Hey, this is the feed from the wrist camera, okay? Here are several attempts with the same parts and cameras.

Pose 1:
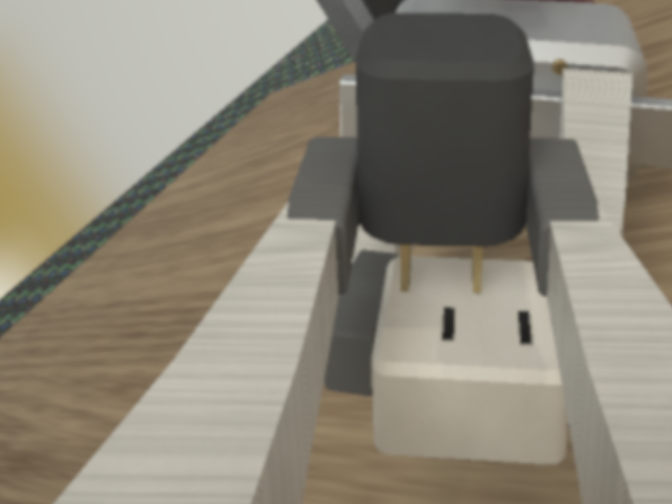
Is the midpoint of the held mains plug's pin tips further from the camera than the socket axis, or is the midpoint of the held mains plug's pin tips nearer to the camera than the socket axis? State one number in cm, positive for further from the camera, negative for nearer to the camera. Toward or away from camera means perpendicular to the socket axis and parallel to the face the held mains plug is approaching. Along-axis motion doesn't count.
0.9
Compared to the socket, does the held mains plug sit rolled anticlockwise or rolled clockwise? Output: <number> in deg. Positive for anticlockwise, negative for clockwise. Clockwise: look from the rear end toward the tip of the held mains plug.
3
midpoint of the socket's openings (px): [486, 325]
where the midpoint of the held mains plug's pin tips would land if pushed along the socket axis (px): [441, 281]

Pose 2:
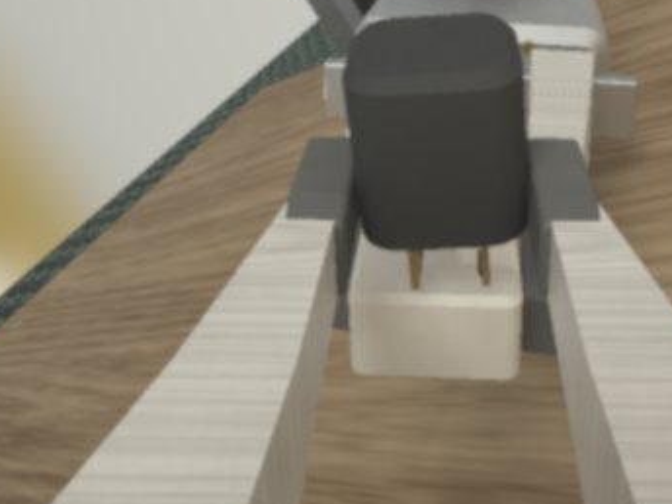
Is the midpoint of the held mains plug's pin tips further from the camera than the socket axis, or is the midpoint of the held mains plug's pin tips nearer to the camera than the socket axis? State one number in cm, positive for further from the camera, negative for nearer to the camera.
-0.5
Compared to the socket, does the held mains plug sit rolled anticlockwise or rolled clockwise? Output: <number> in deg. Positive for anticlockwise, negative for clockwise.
2
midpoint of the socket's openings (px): [450, 262]
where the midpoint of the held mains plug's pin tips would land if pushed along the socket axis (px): [450, 280]

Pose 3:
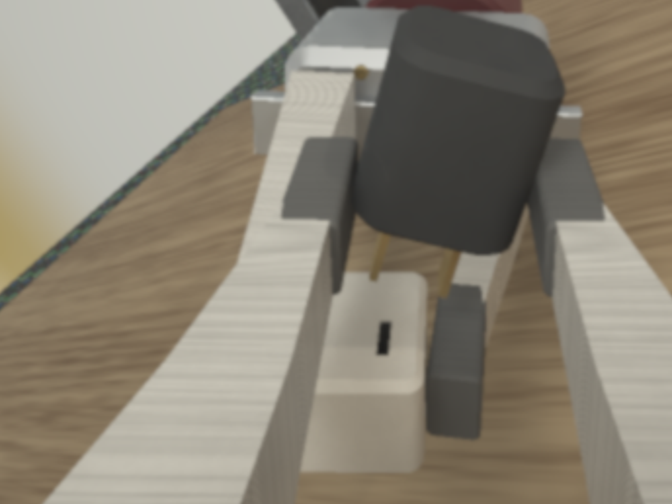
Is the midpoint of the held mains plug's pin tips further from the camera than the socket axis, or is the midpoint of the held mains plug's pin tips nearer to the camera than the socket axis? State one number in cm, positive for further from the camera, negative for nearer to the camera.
0.8
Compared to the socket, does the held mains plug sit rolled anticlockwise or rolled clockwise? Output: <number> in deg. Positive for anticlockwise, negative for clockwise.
0
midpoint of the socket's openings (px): [346, 337]
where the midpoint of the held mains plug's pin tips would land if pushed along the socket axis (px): [408, 298]

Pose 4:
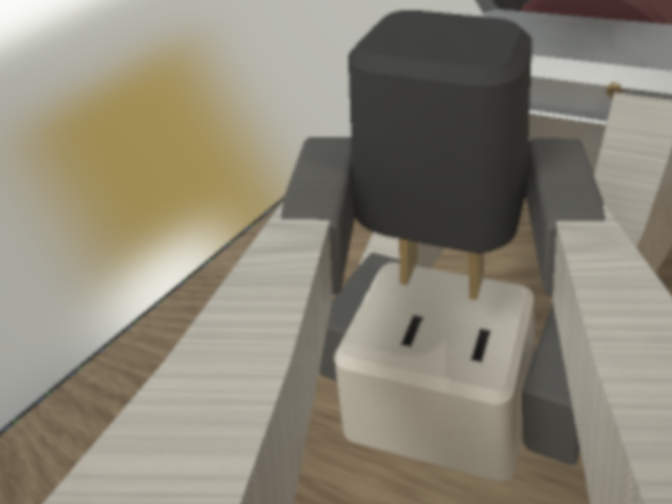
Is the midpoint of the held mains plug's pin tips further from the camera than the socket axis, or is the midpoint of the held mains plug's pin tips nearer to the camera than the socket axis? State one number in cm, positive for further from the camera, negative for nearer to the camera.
0.5
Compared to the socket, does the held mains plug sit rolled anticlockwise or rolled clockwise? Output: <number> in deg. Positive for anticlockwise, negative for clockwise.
2
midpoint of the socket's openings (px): [446, 337]
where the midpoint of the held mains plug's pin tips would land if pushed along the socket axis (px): [444, 315]

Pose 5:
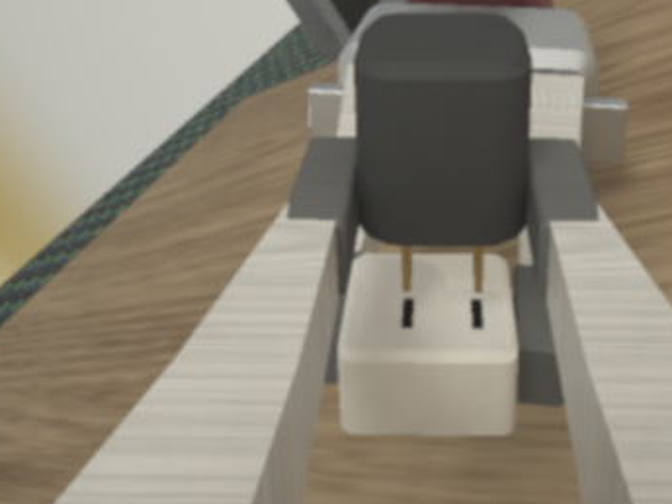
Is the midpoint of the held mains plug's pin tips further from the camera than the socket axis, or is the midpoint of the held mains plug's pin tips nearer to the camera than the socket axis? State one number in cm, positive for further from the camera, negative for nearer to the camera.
0.0
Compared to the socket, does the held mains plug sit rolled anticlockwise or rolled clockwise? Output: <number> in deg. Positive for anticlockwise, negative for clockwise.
0
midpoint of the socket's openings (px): [442, 313]
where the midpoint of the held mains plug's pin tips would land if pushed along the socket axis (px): [442, 313]

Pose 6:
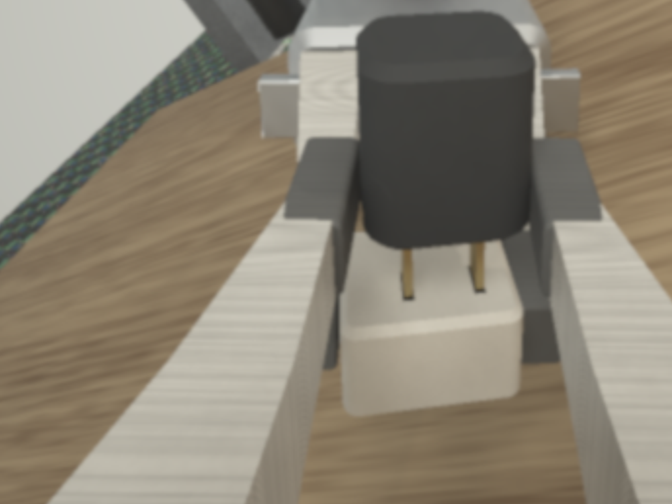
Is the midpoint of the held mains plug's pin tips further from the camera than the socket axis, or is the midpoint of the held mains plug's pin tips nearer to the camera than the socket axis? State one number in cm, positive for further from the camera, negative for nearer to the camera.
0.0
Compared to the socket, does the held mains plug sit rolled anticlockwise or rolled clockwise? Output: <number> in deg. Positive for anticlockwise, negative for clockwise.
0
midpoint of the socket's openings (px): [442, 282]
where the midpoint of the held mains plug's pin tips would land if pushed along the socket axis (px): [442, 281]
